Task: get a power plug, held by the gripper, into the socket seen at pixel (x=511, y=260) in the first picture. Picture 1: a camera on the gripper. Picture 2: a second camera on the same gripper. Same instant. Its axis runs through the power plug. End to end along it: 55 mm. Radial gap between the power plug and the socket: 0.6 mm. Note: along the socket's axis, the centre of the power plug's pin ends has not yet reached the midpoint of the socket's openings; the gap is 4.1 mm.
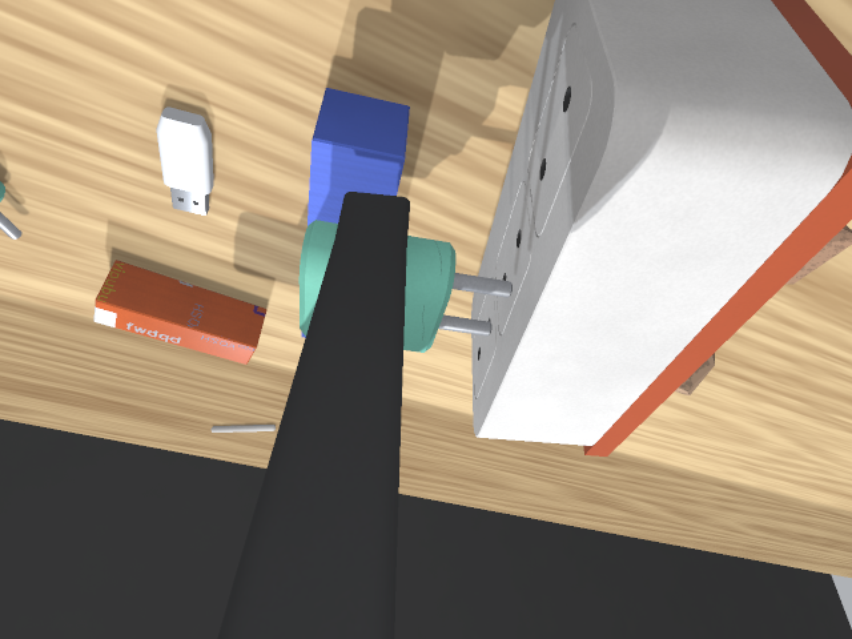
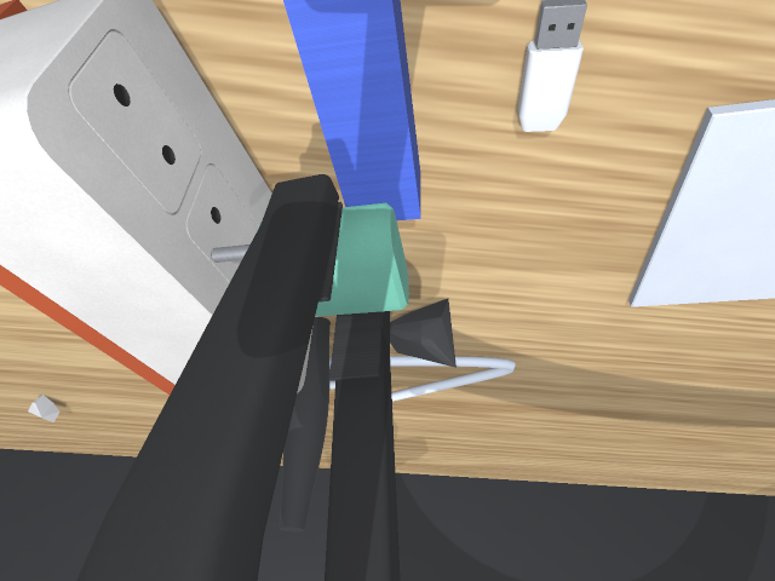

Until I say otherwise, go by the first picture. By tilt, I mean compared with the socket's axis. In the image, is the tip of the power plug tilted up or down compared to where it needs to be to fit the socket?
down
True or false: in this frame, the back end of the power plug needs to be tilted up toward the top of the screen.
False
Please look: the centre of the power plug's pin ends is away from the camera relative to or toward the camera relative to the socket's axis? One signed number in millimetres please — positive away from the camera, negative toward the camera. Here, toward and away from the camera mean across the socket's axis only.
-11.3
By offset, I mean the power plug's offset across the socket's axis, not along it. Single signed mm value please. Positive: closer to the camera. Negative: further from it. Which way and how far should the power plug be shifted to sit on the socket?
-11.3
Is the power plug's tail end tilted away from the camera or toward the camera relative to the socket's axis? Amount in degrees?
Toward, 4°
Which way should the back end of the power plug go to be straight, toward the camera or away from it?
Away from the camera, by 4°.
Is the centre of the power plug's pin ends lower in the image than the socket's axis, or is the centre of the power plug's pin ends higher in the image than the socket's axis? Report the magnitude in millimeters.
Lower, 14.7 mm
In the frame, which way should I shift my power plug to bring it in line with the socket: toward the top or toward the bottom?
top
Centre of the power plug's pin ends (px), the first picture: (499, 310)
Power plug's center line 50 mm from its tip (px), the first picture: (321, 283)
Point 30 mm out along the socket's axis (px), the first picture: (412, 251)
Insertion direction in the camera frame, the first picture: [0.99, 0.09, 0.06]
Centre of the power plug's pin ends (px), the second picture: (228, 274)
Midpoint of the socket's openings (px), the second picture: (231, 234)
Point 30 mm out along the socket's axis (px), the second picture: (313, 220)
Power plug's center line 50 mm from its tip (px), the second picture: (385, 260)
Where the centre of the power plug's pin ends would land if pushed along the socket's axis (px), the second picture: (216, 276)
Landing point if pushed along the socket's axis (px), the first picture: (514, 311)
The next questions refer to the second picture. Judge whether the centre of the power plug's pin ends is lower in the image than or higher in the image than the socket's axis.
Lower
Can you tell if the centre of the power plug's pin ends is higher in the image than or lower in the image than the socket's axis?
Lower
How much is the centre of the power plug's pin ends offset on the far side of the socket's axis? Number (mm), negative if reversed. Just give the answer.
-13.6
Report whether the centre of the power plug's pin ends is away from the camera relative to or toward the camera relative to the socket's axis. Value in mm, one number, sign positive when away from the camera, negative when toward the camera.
-13.6
